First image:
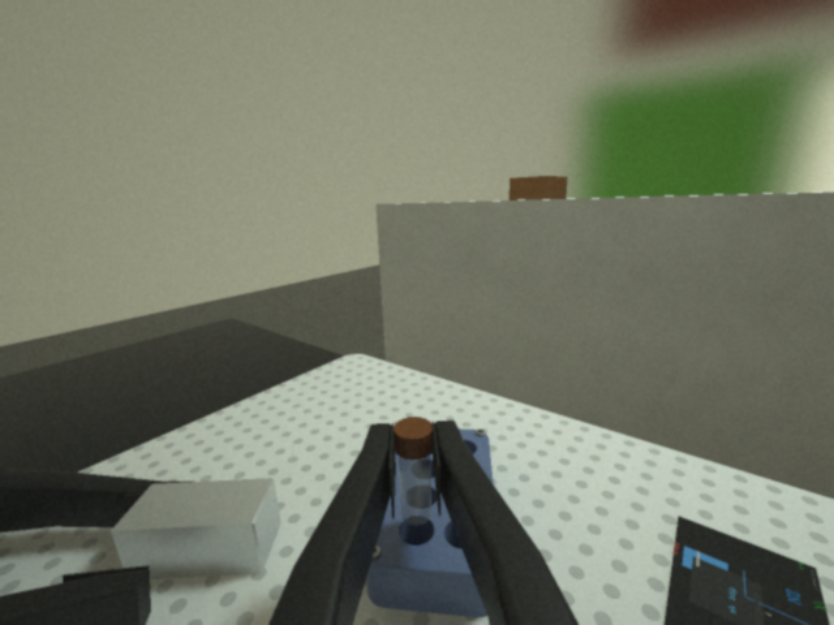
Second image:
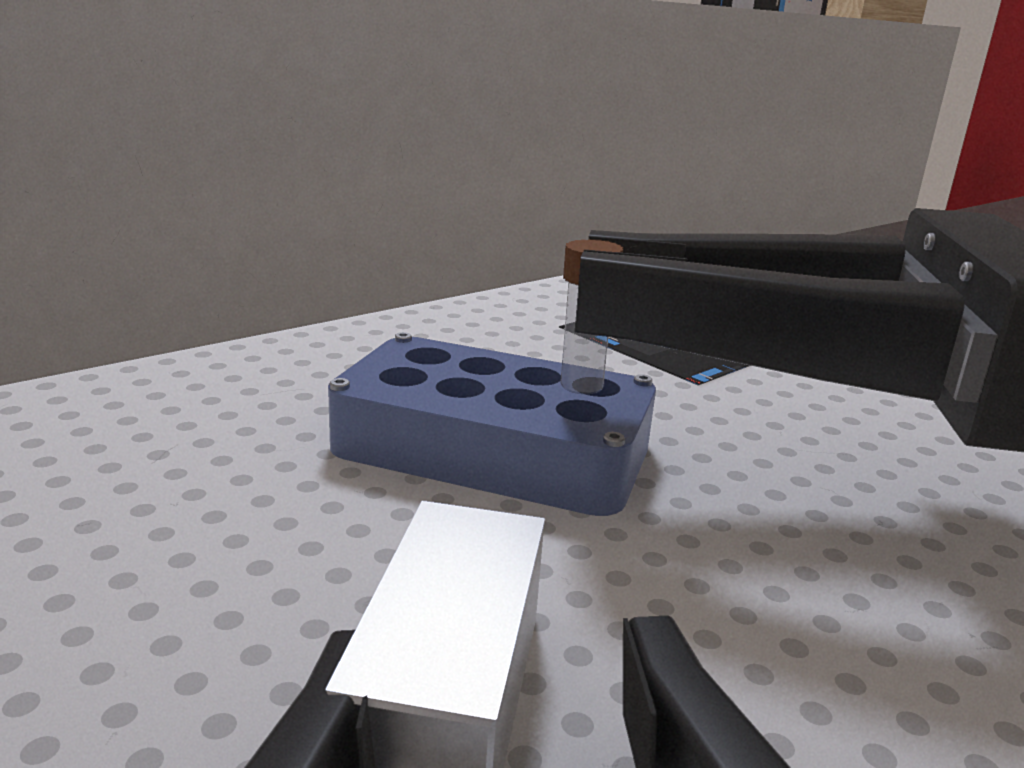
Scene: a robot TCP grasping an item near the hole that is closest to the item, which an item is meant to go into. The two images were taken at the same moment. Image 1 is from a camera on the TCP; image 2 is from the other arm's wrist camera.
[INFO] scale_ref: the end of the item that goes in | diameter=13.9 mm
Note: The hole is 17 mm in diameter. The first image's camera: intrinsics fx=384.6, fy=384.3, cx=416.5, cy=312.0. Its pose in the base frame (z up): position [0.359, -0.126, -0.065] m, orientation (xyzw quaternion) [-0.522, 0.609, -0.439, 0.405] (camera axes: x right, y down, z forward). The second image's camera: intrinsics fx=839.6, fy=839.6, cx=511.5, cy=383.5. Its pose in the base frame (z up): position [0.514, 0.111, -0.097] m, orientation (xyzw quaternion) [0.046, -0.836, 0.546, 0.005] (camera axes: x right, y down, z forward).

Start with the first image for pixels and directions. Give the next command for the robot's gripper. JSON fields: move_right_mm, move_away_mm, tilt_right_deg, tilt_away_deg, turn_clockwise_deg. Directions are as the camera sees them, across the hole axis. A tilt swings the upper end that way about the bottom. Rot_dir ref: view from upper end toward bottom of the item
{"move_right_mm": -0.4, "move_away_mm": -0.7, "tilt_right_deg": 0, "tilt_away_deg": -1, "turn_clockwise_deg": 0}
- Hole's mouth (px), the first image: (416, 529)
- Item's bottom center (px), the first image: (416, 514)
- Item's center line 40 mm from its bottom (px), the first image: (413, 439)
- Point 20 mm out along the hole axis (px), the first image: (415, 494)
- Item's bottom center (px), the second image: (581, 386)
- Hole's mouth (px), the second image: (581, 410)
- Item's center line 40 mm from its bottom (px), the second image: (592, 266)
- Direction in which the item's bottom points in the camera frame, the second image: [-0.05, 0.92, 0.40]
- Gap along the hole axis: 8 mm
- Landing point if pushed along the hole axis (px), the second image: (579, 409)
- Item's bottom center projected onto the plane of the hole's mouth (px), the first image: (417, 528)
